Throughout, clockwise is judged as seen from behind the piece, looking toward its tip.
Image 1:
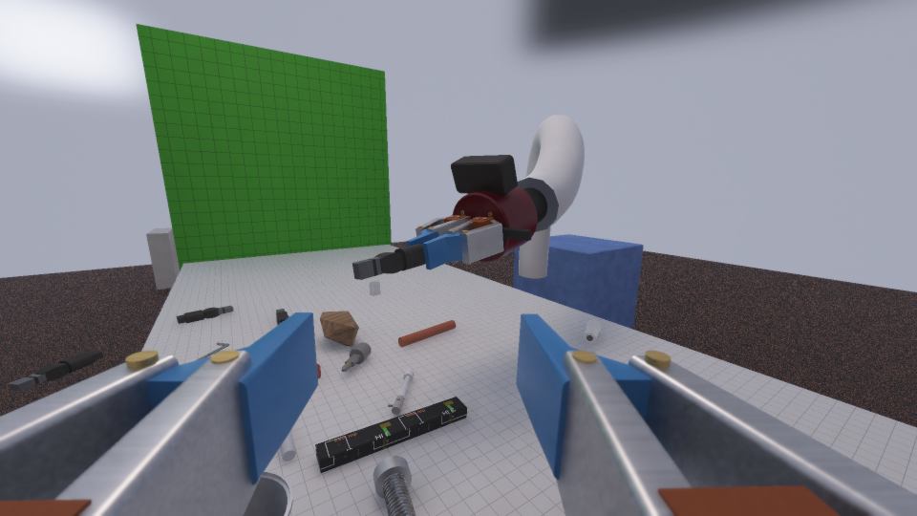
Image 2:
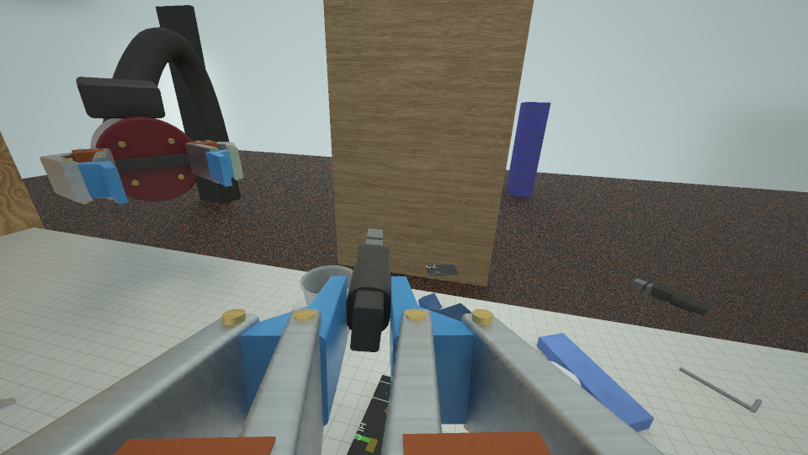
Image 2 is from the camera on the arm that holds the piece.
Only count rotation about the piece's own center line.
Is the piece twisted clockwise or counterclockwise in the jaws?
clockwise

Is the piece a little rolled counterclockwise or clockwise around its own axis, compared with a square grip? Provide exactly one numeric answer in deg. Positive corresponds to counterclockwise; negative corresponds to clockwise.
-6
